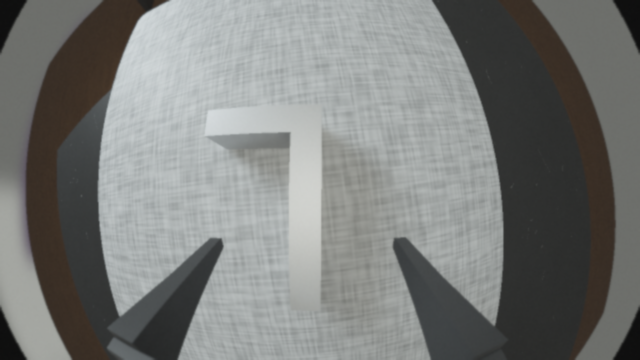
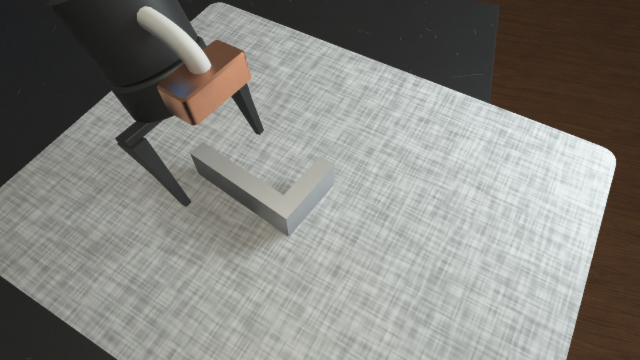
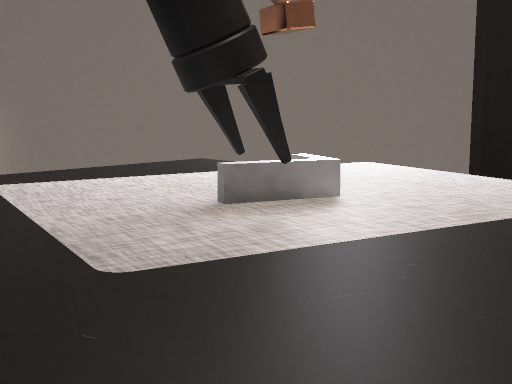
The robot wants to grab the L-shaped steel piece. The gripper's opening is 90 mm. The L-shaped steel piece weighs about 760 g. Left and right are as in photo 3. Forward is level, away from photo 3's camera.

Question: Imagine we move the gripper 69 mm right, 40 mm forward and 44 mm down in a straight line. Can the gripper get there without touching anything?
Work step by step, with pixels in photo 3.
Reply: Path of the gripper's tip: (262, 157) to (333, 199)
Height above the table: 38 mm to -6 mm
After 67 mm, a finger hits the L-shaped steel piece at (295, 181).
Answer: No
